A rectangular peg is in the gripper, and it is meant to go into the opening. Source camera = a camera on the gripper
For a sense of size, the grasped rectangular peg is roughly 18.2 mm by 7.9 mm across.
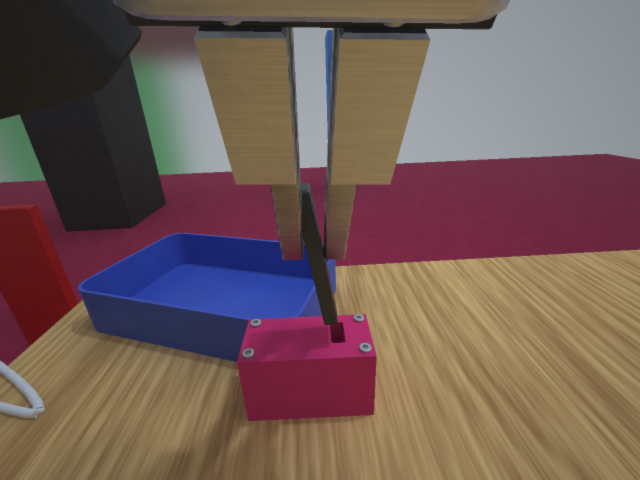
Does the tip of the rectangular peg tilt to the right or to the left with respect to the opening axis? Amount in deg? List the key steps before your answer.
Tip at (330, 316)
50 mm back along its center line: (313, 239)
If it were straight, that would be at (328, 238)
The difference has a component of 15.4 px to the left
At about 1.88 px/mm, that's 15.4 / 1.88 = 8.2 mm
Its back end leans asin(8.2 / 50) = 9° that way, so its tip points to the right
Answer: Right, 9°
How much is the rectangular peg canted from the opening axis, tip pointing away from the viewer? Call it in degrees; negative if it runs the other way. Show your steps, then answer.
If it were straight, the rectangular peg would be seen about 53° from end-on
It's seen about 54° from end-on
Its back end leans 54 - 53 = 1° away from the viewer, so its tip points toward the viewer
Answer: -1
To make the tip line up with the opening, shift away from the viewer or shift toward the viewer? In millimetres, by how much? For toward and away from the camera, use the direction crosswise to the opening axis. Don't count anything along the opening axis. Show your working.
Tip at (330, 316), opening at (337, 332)
Gap along the axis ≈ 14.5 mm
Pushed straight in, it lands at (331, 335)
Its miss has a component of 3.1 px toward the viewer
Scale that way ≈ 1.1 px/mm
Offset = 3.1 / 1.1 = 2.8 mm
Answer: Away, 2.8 mm
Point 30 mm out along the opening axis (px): (336, 291)
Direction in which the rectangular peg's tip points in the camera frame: [0.20, 0.90, 0.38]
